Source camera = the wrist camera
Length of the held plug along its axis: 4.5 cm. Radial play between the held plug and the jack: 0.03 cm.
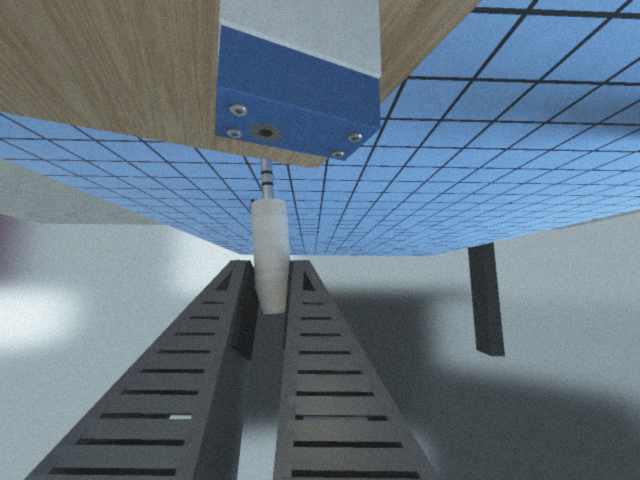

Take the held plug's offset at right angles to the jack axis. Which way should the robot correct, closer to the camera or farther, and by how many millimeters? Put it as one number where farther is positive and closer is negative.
-1.9 mm

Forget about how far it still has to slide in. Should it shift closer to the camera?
Yes

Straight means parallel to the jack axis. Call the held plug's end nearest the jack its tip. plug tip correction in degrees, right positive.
5
